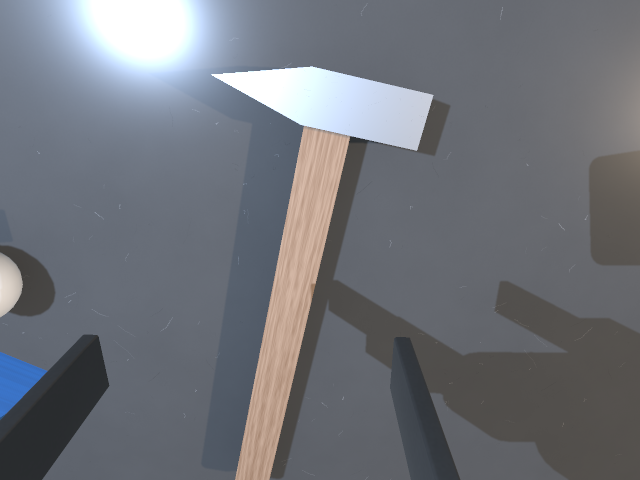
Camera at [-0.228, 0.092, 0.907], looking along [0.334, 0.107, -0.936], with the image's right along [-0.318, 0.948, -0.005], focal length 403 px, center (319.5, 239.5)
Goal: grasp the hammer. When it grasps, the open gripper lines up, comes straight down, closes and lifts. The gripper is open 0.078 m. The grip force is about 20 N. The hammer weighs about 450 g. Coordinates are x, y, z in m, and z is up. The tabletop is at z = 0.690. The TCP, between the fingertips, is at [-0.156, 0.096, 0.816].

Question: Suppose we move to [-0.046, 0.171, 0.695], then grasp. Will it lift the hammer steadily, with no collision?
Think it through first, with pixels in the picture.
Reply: Open fingertips: [287, 406] and [405, 407]
Their height above the table: 0.005 m
Way in: a finger hits the hammer at [280, 431].
Answer: No

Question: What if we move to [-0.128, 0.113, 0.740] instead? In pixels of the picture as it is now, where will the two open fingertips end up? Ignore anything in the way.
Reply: [214, 316] and [378, 317]

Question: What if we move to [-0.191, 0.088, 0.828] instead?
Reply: [64, 256] and [428, 259]

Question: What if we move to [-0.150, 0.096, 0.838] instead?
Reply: [50, 445] and [396, 448]

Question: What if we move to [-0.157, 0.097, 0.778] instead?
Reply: [163, 293] and [379, 295]

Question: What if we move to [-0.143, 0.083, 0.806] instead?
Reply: [72, 362] and [329, 364]
